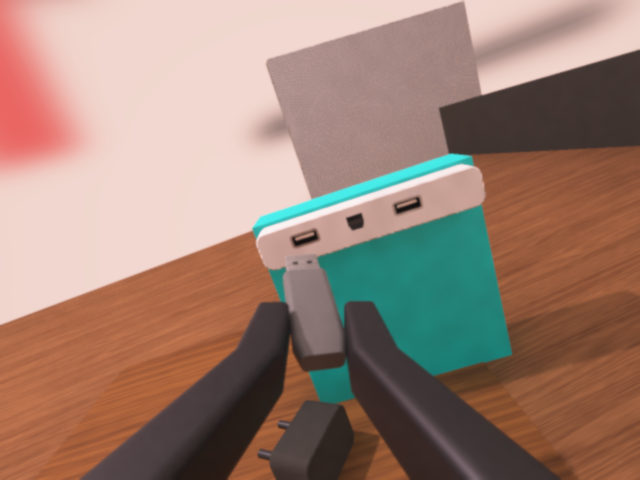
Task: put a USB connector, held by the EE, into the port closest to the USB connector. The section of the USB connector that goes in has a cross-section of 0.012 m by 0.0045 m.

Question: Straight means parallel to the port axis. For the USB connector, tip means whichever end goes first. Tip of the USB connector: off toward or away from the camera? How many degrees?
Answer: Toward, 12.5°

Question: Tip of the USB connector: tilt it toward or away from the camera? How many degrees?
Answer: Away, 12.5°

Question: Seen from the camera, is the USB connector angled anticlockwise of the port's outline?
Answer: No

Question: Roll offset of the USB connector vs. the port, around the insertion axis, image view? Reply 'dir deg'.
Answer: cw 18.0

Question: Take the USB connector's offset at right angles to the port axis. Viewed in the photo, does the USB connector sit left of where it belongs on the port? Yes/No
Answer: Yes

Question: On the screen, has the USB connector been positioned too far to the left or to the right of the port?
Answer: It has been positioned too far to the left.

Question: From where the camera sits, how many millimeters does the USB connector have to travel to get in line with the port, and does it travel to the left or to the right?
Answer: 0.9 mm, to the right

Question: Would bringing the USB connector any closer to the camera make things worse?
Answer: Yes

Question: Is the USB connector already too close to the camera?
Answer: Yes

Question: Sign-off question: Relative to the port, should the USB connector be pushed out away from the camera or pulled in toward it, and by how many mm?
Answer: Out away from the camera, 2.8 mm

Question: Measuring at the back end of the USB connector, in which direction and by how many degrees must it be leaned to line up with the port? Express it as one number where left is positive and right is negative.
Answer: +10.5°

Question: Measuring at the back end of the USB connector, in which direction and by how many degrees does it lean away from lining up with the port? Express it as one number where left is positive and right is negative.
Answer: -10.5°
